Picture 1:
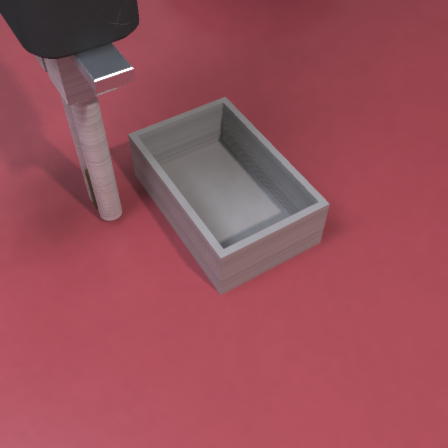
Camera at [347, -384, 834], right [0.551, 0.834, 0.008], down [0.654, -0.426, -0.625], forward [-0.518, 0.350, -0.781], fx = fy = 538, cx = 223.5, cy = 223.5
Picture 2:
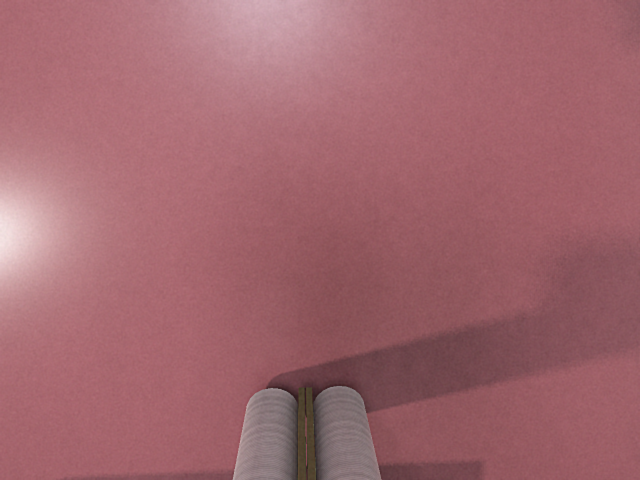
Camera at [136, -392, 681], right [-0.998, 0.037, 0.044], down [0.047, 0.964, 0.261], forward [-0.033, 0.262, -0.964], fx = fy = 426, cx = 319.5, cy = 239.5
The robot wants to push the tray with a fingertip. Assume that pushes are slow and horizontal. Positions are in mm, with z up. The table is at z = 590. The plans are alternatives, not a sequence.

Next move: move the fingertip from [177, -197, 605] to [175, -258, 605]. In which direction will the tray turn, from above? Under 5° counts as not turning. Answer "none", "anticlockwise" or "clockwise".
none

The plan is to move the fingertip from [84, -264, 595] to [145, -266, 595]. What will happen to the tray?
It slides along with almost no turn.

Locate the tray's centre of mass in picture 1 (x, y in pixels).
[223, 192]

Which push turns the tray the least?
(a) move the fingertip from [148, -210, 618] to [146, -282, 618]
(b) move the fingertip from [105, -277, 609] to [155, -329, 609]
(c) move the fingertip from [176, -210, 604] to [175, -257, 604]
(c)

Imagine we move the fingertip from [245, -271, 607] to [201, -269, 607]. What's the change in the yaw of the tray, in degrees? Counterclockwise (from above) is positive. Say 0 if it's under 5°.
0

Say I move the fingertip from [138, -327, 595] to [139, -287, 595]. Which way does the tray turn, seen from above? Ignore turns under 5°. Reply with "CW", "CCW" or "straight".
CW

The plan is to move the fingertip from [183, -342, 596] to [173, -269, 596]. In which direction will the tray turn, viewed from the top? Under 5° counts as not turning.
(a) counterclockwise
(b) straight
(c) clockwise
b

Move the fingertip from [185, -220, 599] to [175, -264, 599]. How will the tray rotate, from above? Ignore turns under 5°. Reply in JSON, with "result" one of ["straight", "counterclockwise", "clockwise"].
{"result": "straight"}

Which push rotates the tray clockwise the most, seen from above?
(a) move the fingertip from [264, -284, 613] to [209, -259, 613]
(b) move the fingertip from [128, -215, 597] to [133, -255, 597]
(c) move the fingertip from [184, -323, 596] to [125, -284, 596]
(c)

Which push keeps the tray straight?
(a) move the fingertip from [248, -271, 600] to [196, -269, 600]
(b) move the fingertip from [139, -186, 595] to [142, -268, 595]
(a)

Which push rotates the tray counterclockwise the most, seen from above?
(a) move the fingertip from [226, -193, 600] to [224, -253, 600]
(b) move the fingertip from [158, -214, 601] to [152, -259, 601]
(b)
